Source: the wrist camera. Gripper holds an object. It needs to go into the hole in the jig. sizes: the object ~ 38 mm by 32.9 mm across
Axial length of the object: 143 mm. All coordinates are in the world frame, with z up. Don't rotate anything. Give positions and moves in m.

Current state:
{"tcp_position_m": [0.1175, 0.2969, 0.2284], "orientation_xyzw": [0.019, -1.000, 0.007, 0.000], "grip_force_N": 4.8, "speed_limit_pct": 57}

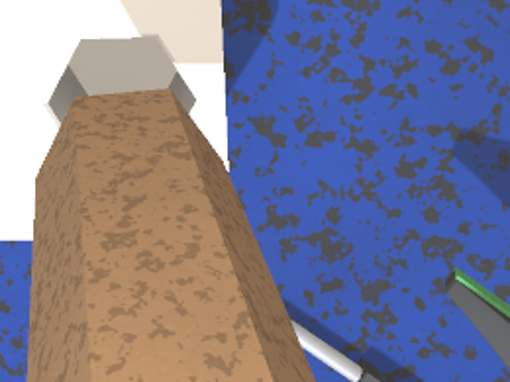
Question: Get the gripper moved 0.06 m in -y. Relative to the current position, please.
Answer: [0.0000, -0.0600, 0.0000]
